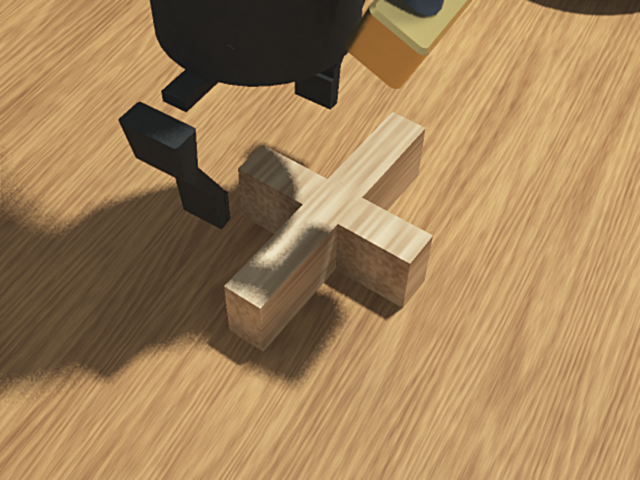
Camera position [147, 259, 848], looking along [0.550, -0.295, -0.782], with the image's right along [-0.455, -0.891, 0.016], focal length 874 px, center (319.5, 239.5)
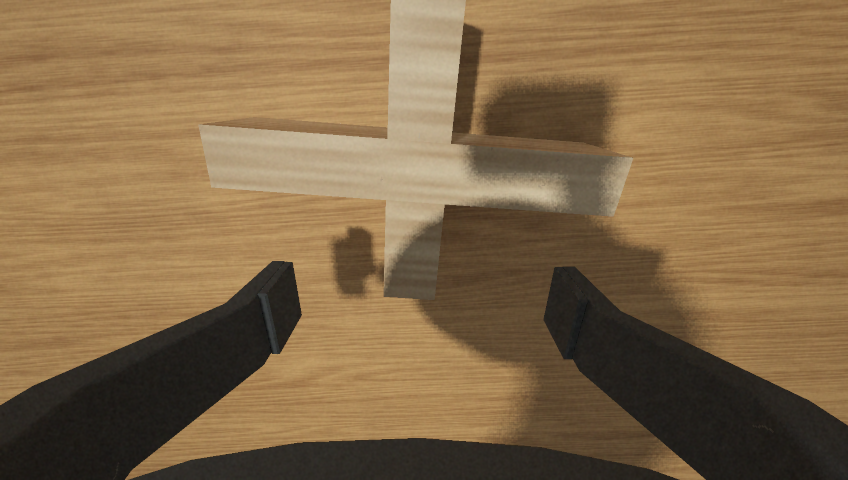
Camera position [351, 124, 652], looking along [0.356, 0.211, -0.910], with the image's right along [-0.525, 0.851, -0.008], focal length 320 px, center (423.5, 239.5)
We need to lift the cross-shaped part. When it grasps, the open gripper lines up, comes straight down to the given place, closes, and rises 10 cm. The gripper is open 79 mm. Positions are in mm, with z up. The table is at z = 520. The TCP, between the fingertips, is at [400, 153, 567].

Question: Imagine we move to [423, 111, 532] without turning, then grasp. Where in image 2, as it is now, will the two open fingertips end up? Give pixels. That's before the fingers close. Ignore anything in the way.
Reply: [213, 237] and [404, 241]

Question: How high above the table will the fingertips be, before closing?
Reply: 12 mm

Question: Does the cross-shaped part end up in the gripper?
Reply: No.
